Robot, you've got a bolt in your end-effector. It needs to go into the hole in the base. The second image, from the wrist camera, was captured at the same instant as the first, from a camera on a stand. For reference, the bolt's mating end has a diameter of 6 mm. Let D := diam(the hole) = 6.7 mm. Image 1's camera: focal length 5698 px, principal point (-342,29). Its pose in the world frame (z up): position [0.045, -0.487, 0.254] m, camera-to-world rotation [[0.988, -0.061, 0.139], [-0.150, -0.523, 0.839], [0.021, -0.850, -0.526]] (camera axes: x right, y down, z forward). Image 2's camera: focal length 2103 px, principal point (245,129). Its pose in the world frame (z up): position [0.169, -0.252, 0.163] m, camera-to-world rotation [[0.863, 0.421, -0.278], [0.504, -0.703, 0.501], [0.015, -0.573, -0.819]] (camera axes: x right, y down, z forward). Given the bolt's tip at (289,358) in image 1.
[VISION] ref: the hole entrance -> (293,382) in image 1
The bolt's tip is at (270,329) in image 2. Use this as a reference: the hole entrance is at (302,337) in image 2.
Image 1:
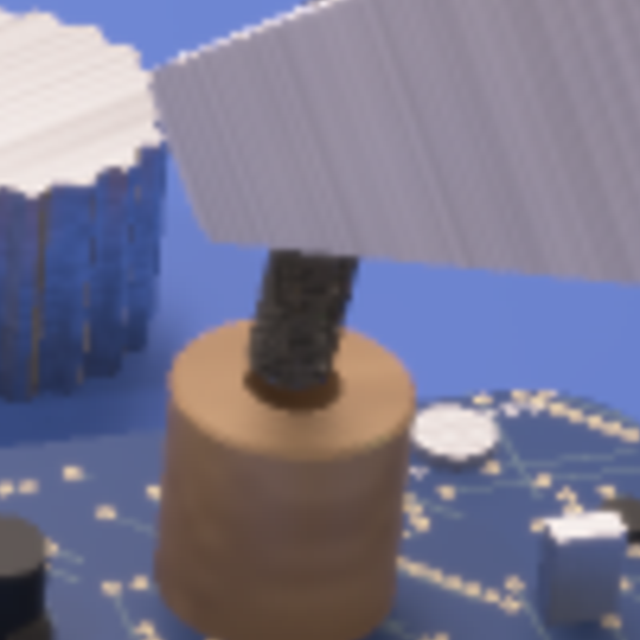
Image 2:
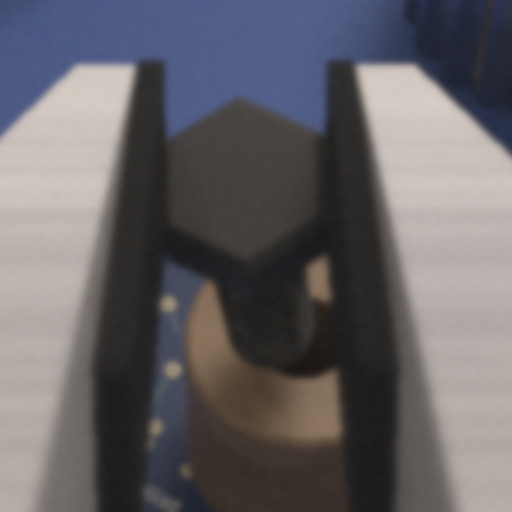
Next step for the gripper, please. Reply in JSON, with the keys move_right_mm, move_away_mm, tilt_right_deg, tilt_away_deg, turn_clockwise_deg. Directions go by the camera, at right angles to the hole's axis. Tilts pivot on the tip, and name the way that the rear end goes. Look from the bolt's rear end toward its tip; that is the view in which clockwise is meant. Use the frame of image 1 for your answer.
{"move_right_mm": 0.4, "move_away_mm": 2.8, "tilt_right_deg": -5, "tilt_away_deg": 12, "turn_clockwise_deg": 0}
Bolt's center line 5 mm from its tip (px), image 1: (302,306)
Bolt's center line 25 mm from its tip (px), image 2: (244,193)
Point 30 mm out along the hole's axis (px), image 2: (322,80)
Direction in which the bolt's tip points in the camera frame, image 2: [0.07, 0.39, 0.92]
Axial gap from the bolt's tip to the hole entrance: 4 mm
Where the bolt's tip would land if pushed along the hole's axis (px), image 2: (268,356)
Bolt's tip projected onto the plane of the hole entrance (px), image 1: (284,406)
